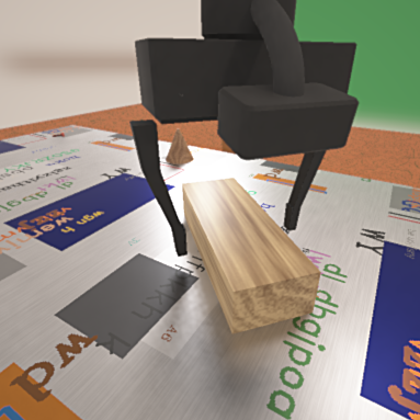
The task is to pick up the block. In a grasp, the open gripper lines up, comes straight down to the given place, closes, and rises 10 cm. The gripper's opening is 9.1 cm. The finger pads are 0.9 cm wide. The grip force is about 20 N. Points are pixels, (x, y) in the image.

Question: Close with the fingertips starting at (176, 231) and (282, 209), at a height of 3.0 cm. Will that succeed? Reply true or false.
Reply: true
